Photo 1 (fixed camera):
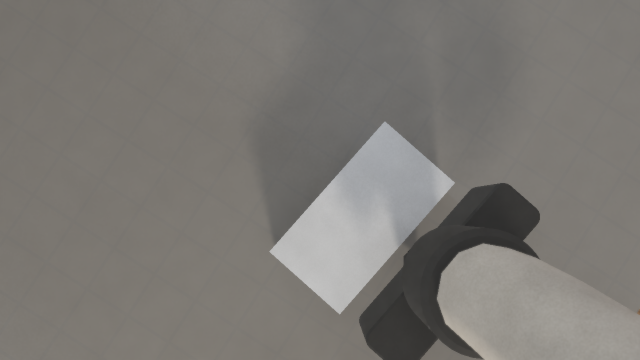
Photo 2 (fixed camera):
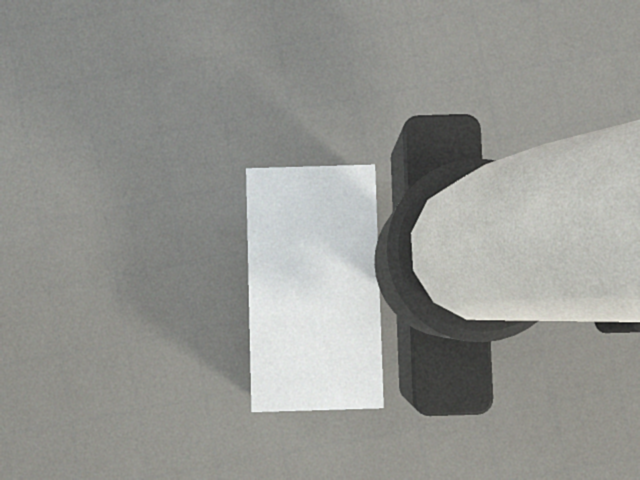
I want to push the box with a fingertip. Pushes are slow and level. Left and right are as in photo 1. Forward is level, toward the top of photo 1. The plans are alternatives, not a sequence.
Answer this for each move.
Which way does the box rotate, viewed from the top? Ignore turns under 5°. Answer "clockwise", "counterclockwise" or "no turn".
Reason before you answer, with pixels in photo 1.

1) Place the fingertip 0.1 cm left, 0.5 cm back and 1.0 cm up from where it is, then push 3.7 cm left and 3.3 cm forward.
Center of mass: (359, 216)
Path: (412, 264) to (360, 217)
The line of the push goes through the center of mass.
That leaves almost no lever to turn it.
Answer: no turn

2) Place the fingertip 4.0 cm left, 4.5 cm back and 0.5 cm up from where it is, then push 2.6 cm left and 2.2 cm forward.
Center of mass: (359, 216)
Path: (356, 320) to (319, 289)
Looking along the push, its line passes 5.7 cm left of the center of mass.
Pushing on the left turns it clockwise.
Answer: clockwise
